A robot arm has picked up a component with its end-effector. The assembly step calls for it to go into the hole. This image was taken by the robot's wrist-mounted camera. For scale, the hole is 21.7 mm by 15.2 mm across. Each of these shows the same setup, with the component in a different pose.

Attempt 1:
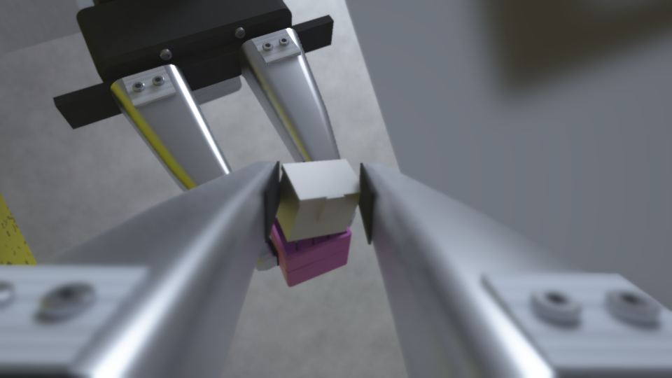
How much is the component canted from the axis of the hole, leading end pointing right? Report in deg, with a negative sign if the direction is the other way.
-15
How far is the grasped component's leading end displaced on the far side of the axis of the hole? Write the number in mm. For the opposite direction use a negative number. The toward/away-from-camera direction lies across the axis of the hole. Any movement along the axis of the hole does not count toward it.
-0.1
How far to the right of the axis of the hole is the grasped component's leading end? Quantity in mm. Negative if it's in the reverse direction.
-0.2
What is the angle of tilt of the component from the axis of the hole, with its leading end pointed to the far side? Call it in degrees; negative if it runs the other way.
-11
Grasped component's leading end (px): (308, 220)
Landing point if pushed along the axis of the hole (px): (309, 226)

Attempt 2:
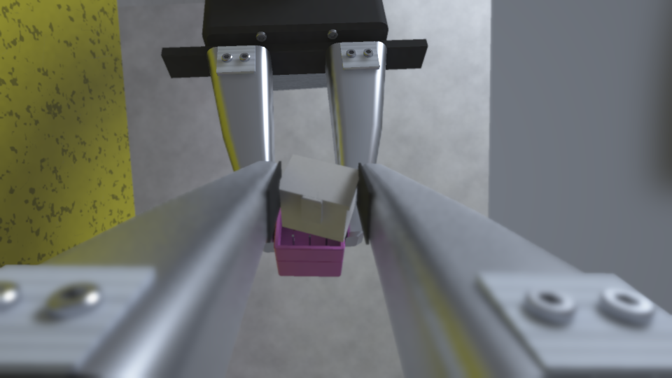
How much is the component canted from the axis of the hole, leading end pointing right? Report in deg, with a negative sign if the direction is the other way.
0
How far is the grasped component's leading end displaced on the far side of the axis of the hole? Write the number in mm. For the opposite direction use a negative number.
-0.9
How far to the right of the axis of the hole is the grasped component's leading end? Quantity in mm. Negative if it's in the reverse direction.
3.1
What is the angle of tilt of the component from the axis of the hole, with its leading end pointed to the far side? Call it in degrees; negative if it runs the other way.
-5
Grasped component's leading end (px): (318, 217)
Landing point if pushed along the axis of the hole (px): (318, 228)

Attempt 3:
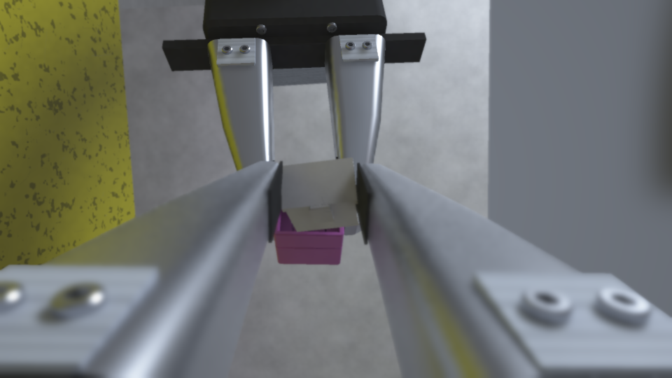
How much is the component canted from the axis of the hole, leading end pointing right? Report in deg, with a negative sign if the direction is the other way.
9
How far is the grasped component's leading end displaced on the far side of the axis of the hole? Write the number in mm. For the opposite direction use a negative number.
-1.7
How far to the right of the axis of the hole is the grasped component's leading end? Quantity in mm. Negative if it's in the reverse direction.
6.0
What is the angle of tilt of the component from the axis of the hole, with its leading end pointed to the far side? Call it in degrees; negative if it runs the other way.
9
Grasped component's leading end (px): (326, 209)
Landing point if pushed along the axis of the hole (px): (326, 217)

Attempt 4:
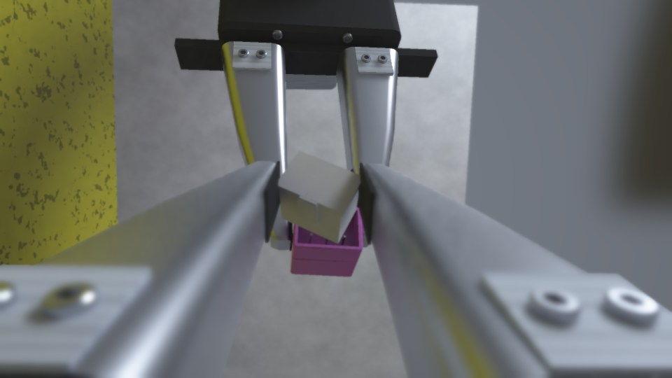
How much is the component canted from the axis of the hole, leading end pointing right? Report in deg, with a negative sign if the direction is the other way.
5
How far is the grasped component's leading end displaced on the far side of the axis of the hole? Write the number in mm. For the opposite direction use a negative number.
-1.3
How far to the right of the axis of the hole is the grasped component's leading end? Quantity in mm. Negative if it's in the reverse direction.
-4.0
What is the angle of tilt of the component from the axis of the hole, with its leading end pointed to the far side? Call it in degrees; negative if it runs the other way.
1
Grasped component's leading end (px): (319, 214)
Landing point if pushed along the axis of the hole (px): (317, 226)

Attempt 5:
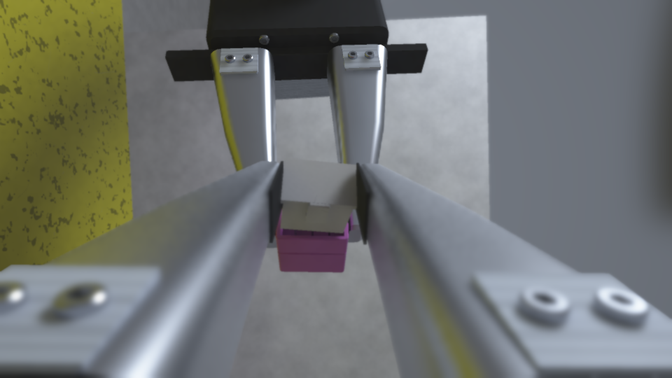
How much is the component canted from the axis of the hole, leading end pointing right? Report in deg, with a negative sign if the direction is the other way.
-6
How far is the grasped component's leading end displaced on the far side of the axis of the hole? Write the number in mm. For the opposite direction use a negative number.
0.1
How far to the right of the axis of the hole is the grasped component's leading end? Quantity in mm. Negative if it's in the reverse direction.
0.0
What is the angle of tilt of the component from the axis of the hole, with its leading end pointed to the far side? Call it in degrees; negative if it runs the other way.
8
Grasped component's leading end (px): (312, 212)
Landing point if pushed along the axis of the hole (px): (312, 217)

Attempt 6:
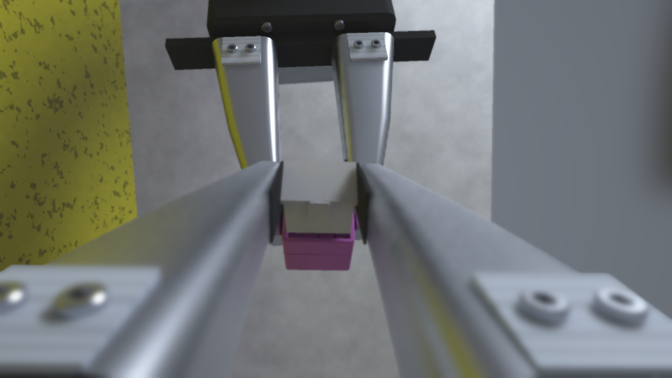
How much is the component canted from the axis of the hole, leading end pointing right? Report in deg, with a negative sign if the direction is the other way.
0
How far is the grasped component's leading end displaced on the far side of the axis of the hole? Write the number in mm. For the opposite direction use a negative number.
0.0
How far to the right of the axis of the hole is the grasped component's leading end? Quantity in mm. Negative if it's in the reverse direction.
0.0
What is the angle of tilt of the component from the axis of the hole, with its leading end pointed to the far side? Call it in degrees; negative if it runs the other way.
0
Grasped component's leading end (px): (318, 214)
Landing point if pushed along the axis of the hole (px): (318, 218)

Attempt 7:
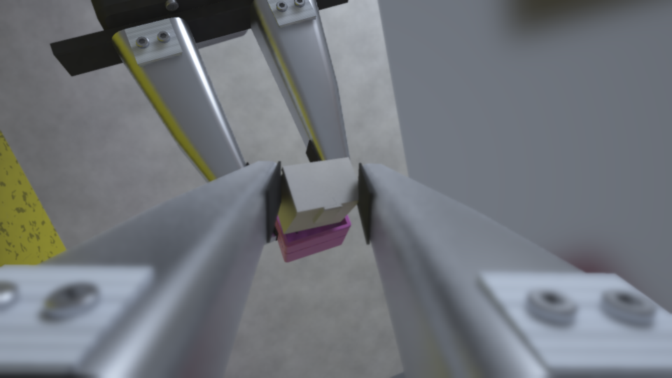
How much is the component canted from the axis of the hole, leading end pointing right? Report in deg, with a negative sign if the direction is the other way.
-12
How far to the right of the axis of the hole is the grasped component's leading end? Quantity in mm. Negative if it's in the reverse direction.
-1.9
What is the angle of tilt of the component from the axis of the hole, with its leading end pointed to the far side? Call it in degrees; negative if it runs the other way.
-6
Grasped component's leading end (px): (306, 208)
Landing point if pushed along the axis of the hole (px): (305, 212)

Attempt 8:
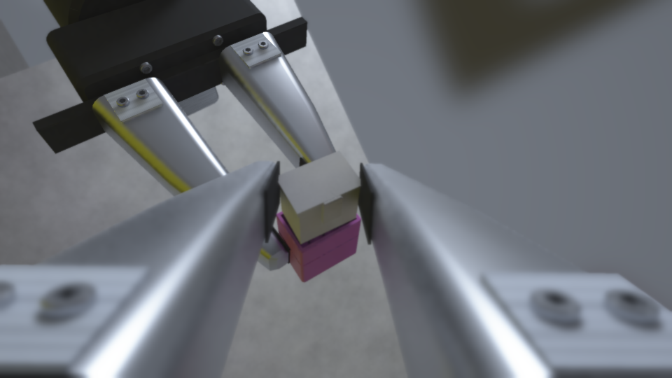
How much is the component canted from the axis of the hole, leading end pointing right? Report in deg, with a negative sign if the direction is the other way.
-1
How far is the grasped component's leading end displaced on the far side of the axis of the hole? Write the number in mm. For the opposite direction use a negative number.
0.0
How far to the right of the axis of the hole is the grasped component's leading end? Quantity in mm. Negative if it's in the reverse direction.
0.0
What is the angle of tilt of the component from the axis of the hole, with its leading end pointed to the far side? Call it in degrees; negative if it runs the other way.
2
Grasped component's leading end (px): (318, 214)
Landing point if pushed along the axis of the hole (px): (318, 217)
